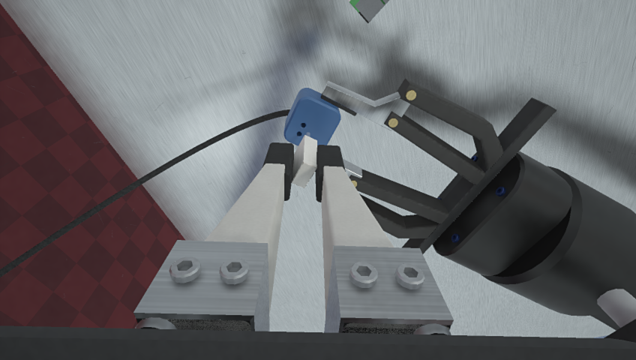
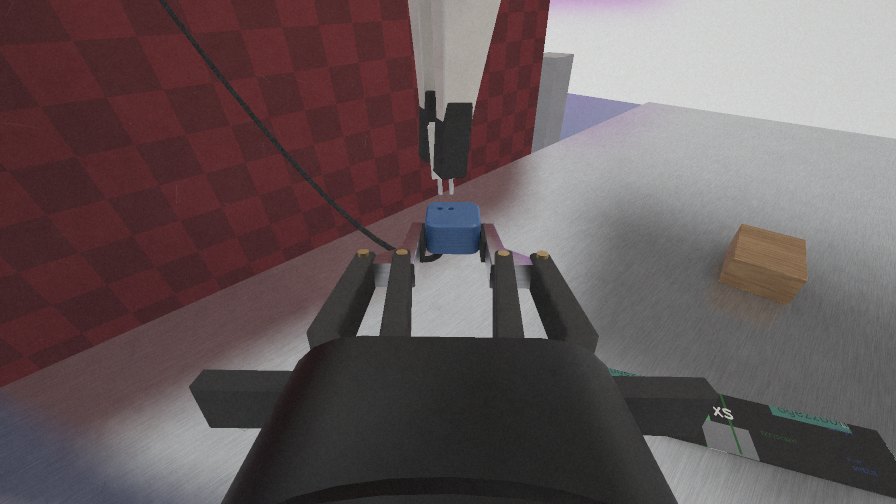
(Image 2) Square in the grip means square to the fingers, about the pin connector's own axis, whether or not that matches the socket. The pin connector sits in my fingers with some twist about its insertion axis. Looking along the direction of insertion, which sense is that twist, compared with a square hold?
Clockwise

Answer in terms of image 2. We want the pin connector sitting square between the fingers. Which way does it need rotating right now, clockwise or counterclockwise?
It needs rotating counterclockwise, by 25°.

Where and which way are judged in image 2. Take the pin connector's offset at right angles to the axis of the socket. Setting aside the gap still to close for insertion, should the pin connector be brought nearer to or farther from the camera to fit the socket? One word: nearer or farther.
farther

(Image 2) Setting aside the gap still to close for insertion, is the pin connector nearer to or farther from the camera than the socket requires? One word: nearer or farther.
nearer
